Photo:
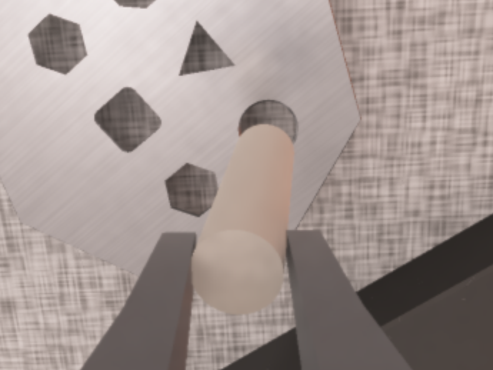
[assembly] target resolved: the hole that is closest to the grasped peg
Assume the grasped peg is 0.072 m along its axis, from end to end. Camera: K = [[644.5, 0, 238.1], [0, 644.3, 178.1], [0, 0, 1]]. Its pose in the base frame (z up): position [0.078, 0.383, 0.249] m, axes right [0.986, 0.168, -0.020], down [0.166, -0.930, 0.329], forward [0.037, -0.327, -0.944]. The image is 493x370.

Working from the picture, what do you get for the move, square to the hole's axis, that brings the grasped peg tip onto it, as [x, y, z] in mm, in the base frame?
[3.0, -4.7, 0.0]
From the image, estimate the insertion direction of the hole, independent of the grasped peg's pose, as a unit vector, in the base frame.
[0.00, 0.00, -1.00]
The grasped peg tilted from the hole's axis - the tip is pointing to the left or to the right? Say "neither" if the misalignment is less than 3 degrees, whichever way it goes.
Right
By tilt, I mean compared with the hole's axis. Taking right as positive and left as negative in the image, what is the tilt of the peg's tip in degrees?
5°
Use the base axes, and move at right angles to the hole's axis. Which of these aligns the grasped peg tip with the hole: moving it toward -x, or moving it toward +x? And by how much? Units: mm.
+x, 3.0 mm
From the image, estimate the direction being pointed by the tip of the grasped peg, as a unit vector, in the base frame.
[0.08, 0.02, -1.00]
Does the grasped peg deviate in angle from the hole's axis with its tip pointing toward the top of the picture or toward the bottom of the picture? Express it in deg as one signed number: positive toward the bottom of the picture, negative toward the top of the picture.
0
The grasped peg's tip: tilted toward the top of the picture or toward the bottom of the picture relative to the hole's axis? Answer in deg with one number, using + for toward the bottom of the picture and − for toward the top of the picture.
0
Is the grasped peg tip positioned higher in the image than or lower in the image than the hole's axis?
Higher
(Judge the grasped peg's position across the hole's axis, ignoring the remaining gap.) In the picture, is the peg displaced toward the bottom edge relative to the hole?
No
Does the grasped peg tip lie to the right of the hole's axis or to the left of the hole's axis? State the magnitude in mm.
Left, 2.2 mm
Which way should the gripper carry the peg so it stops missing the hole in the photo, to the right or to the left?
It should carry it to the right.
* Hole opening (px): [268, 129]
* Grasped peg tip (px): [264, 152]
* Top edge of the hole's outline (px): [268, 102]
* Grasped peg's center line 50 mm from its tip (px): [248, 223]
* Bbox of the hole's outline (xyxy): [240, 102, 296, 155]
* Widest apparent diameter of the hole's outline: 56 px
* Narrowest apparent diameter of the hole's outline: 53 px
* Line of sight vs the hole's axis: 15 degrees
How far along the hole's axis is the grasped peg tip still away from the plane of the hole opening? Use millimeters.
Can't tell exactly from nearly end-on: roughly 42 to 66 mm. A look from the side would settle it.
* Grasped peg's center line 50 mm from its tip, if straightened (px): [268, 223]
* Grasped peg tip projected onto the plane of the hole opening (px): [262, 114]
